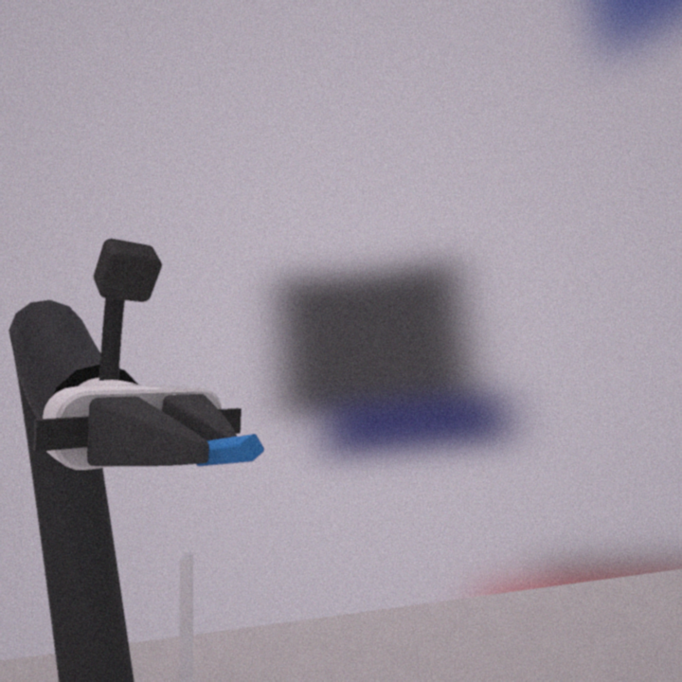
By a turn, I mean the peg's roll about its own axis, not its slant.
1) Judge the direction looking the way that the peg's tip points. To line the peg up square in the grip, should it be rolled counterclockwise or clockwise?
Counterclockwise
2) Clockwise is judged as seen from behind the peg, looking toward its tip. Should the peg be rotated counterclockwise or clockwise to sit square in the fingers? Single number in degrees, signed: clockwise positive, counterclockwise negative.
-30
